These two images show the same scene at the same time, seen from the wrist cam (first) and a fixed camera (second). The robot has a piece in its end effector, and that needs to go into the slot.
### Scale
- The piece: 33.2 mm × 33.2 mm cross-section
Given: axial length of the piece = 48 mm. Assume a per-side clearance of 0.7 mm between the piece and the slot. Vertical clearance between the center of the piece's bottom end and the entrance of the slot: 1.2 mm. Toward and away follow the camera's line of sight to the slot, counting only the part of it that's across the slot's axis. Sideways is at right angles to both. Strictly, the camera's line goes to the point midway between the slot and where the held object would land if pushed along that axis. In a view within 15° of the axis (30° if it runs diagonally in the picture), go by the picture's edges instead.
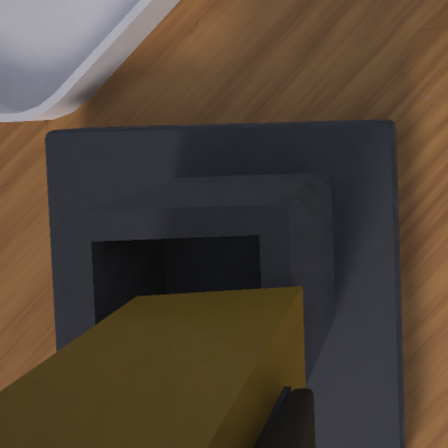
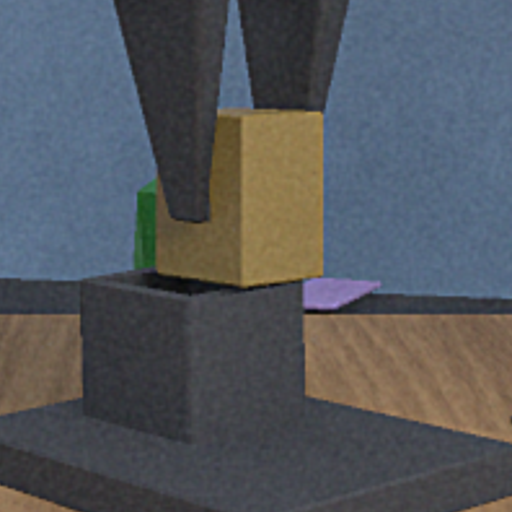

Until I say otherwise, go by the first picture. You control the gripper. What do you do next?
Swing the piece's rear end 3° further from the camera, pivoting on its leading end. Move the piece 14 mm to the left and 1 mm nearer to the camera. Then guide it straight in.
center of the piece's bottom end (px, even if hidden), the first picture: (225, 368)
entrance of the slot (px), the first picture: (179, 319)
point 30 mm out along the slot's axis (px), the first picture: (61, 423)
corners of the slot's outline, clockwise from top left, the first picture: (91, 241), (259, 235), (265, 394), (99, 403)
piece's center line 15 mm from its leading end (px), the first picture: (189, 418)
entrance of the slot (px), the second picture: (189, 280)
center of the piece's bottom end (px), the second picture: (239, 276)
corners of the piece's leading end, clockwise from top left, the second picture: (160, 274), (236, 266), (319, 277), (242, 287)
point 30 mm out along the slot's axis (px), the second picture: (187, 177)
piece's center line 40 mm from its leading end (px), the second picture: (238, 138)
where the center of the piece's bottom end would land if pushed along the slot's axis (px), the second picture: (239, 280)
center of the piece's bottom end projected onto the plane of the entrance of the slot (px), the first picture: (227, 364)
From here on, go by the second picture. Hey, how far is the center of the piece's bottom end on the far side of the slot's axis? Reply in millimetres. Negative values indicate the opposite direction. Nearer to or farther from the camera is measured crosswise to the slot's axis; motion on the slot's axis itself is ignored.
0
